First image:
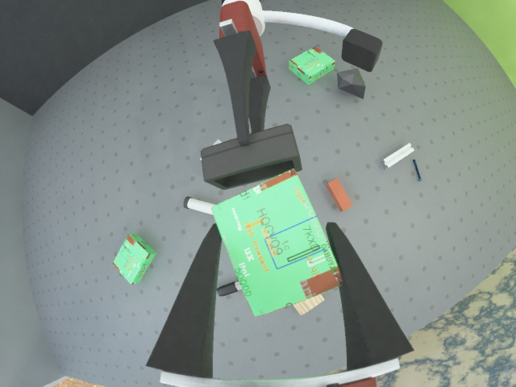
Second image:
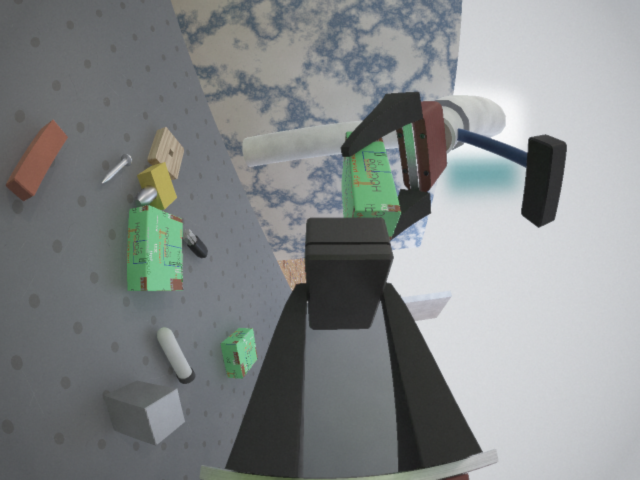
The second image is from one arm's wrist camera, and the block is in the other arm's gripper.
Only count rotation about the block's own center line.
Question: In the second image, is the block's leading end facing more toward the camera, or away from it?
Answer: Toward

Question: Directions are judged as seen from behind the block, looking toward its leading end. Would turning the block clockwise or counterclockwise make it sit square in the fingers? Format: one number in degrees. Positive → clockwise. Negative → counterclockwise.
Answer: 16
